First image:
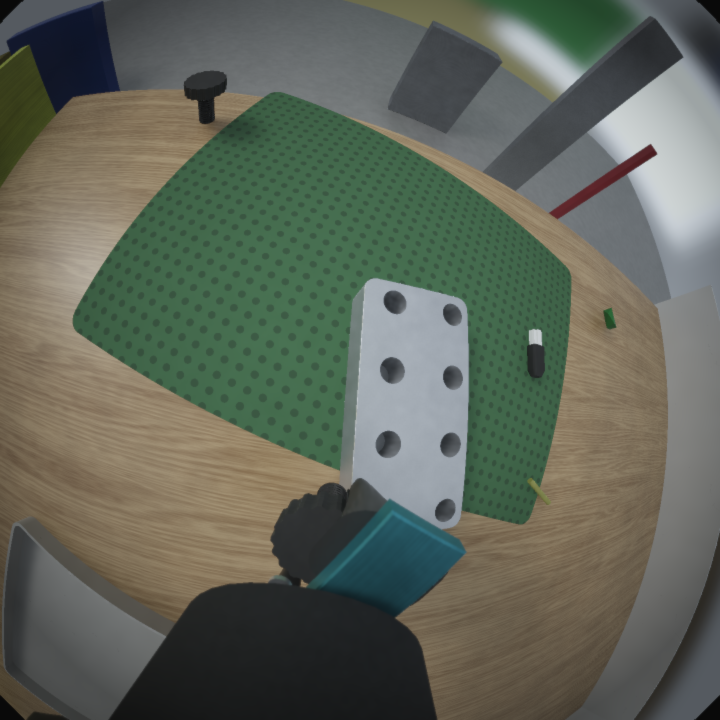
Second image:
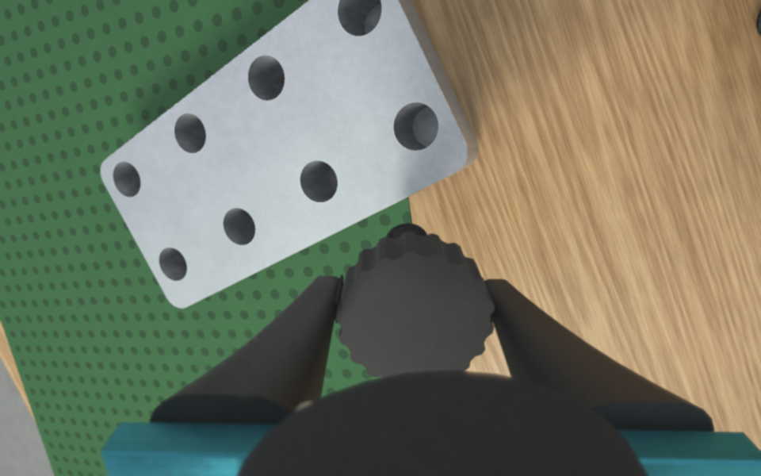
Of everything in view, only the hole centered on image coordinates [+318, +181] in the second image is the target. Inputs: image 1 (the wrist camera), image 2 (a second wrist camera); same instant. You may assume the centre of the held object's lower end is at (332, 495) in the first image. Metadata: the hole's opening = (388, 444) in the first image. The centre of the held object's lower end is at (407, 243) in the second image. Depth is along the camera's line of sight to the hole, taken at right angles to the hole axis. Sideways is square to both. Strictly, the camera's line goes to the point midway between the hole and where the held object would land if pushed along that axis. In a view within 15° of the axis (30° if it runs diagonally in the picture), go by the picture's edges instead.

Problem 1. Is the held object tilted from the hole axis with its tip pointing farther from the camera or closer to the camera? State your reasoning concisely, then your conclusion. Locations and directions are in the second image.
Tip at (407, 243)
30 mm back along its center line: (411, 285)
If it were straight, that would be at (377, 268)
The difference has a component of 21.3 px closer to the camera
At about 3.25 px/mm, that's 21.3 / 3.25 = 6.6 mm
Its rear end leans asin(6.6 / 30) = 13° that way, so its tip points farther from the camera
Answer: Farther

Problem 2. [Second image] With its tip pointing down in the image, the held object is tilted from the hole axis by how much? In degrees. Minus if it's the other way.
-16

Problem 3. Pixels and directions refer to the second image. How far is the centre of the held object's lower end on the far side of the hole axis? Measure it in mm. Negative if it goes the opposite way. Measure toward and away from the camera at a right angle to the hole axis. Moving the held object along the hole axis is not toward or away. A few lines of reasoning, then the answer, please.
The second image: tip at (407, 243), hole at (318, 181)
The first image: tip at (332, 495), hole at (388, 444)
Let g be the gap along the axis, d the offset away from the second image's camera, and s the offset downward in the second image
s ≈ 33.8 mm
In the second image it looks -24.0 mm out along the axis: 0.47 g + 0.86 d - 0.18 s = -24.0
In the first image it looks 32.4 mm across the axis (down is positive): -0.99 d + 0.12 s = 32.4
Solving: g = 14.3 mm, d = -28.6 mm
Answer: -28.6

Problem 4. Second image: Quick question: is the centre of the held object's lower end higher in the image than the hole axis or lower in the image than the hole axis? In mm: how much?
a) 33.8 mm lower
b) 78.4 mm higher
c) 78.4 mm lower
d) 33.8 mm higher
a
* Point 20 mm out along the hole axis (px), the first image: (403, 447)
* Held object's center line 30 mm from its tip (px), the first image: (326, 524)
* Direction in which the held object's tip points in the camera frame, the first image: [0.00, 0.00, 1.00]
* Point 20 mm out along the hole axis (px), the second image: (292, 188)
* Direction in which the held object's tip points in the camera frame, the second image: [0.00, -0.40, 0.92]
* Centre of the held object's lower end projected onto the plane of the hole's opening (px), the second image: (417, 234)
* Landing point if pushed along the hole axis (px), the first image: (326, 489)

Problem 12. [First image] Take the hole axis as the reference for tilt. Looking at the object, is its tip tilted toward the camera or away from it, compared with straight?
away

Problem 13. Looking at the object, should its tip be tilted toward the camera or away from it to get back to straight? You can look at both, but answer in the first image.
toward
